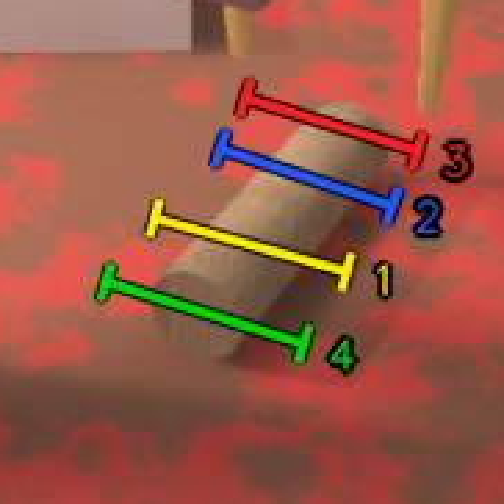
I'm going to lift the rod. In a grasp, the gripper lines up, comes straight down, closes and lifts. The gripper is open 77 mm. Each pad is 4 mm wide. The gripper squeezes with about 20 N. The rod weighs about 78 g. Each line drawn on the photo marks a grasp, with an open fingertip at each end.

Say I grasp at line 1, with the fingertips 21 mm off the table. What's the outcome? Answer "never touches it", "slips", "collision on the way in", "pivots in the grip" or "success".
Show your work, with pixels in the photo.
Open fingertips: (154, 218) and (346, 271)
Way in: clear.
The fingers overlap it by 15 mm from their tips.
Width at the pads: 34 mm
Once gripped, the pads press on it about 15° from head-on.
Weight: about 78 g
Center of mass: (277, 220), 23 mm horizontally from the middle of where it's gripped
The pads can hold that.
Answer: success
